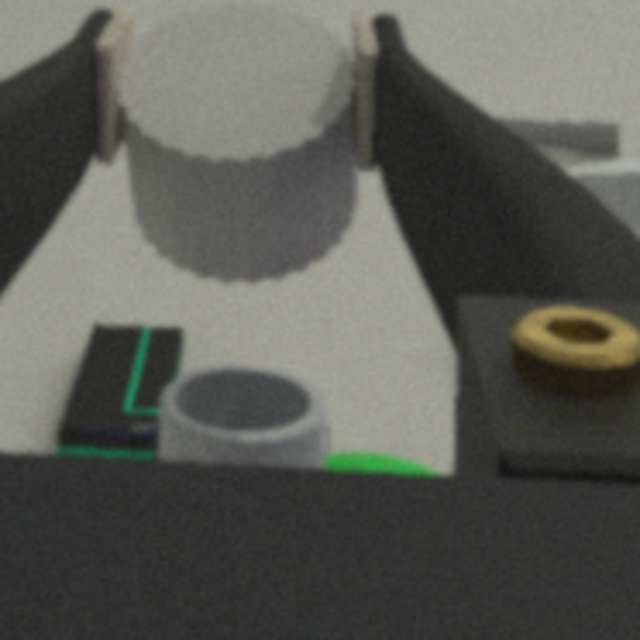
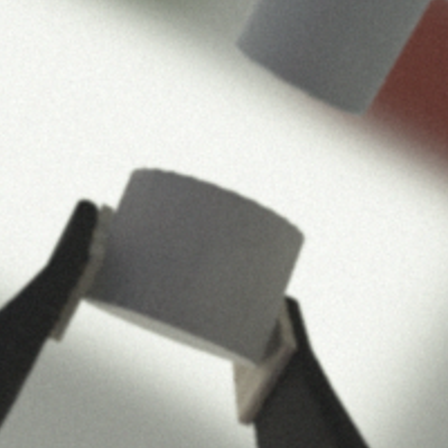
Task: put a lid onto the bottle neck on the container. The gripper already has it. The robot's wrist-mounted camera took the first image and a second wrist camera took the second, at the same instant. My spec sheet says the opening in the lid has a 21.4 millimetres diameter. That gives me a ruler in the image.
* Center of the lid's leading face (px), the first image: (244, 196)
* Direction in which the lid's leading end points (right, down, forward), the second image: [0.36, -0.91, 0.21]
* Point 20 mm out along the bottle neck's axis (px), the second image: (227, 207)
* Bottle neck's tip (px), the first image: (242, 399)
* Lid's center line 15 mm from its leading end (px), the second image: (180, 302)
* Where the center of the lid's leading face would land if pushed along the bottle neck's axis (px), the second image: (292, 70)
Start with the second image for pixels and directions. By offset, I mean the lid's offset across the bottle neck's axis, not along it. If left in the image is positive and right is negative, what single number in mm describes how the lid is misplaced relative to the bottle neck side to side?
+1 mm
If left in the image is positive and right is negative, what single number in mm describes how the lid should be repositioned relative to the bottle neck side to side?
-1 mm
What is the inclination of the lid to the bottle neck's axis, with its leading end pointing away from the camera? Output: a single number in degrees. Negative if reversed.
27
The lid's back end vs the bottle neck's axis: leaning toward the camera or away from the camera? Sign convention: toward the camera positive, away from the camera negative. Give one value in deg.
27
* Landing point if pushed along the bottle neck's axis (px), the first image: (243, 372)
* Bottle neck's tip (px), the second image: (297, 80)
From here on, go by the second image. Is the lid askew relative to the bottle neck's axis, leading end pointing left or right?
Left
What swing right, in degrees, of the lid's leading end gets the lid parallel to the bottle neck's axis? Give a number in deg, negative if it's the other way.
7
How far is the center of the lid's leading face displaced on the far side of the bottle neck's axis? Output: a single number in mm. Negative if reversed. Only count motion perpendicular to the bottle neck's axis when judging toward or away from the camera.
7
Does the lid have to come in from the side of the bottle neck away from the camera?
Yes
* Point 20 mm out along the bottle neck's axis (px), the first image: (243, 238)
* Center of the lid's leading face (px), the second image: (217, 206)
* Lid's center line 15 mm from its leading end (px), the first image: (237, 105)
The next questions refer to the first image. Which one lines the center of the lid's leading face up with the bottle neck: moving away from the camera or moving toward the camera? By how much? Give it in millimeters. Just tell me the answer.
Toward, 7 mm
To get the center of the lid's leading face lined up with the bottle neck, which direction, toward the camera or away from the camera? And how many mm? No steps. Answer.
Toward, 7 mm
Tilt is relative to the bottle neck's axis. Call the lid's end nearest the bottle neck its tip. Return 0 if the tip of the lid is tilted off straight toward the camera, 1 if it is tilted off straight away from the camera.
1
